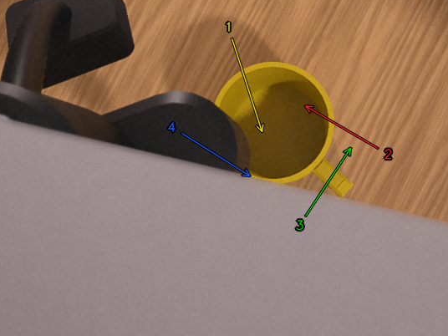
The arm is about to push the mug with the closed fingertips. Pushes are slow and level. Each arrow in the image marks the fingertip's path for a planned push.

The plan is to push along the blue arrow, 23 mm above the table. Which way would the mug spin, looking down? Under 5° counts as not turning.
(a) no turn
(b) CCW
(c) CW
b
